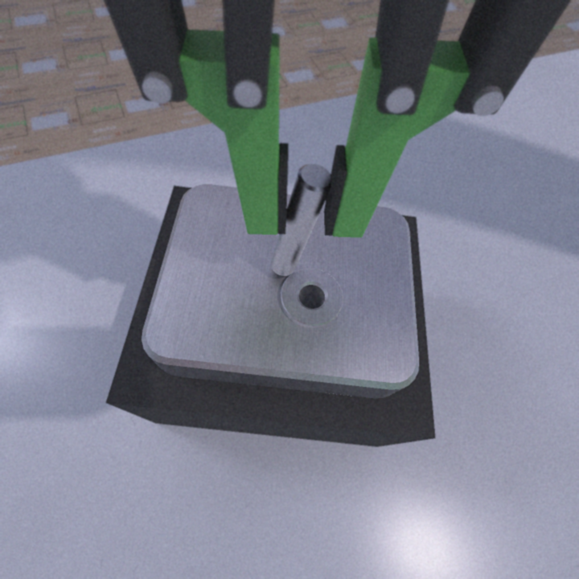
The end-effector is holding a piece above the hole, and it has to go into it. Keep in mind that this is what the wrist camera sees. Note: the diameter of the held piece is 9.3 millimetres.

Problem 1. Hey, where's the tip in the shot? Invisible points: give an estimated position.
(282, 265)

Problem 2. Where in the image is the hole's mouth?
(312, 295)

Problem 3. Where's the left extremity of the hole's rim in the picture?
(299, 292)

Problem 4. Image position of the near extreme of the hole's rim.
(310, 307)

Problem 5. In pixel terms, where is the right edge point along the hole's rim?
(325, 298)

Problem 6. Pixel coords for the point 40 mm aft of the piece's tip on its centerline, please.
(310, 191)

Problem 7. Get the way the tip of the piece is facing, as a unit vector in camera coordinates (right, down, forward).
[-0.20, 0.43, 0.88]

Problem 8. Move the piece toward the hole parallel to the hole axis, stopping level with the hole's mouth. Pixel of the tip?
(282, 267)

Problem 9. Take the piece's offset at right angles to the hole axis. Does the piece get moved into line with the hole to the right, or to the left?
right

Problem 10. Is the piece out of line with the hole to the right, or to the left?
left

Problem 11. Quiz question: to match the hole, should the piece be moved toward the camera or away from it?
Toward it

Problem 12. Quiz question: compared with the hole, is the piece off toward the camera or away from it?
Away from it

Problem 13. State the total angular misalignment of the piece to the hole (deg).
7°

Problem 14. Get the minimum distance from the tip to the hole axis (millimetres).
15.3 mm
